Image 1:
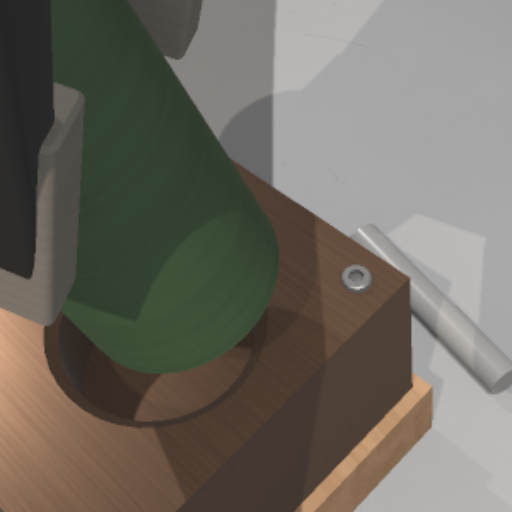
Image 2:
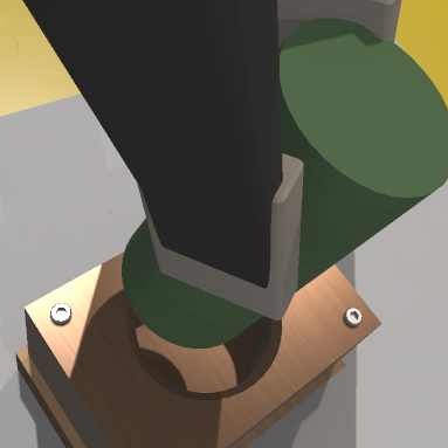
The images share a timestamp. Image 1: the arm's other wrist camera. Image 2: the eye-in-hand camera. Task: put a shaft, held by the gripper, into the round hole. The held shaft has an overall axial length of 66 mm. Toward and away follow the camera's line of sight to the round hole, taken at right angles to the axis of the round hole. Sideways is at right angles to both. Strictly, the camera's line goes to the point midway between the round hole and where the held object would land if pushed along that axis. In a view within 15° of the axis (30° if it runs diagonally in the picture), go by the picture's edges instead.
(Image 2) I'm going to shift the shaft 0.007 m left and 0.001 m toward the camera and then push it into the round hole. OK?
No. That move goes the wrong way. Tilt the shaft's tail end 12 degrees left and 7 degrees toward the camera, pivoting on its bottom. Shift the shaft 0.007 m right and 0.001 m toward the camera. Then push it straight in.
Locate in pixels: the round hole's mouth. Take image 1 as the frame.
(152, 320)
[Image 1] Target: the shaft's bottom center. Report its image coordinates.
(175, 272)
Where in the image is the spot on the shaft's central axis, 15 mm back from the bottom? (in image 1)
(131, 218)
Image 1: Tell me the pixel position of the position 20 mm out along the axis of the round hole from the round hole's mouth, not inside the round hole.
(126, 247)
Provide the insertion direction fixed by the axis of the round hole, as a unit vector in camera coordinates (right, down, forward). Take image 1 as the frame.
[0.25, 0.68, 0.69]
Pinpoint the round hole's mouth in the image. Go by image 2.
(206, 319)
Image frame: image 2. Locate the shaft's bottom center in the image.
(192, 277)
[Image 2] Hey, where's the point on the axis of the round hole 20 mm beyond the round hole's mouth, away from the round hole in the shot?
(224, 287)
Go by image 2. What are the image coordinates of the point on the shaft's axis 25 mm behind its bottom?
(245, 225)
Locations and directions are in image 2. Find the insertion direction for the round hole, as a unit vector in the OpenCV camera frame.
[-0.27, 0.52, 0.81]
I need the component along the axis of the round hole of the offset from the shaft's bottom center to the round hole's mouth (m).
0.016 m
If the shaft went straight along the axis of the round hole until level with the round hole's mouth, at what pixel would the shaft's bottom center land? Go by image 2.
(180, 304)
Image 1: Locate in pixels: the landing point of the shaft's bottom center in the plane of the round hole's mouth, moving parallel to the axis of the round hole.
(194, 331)
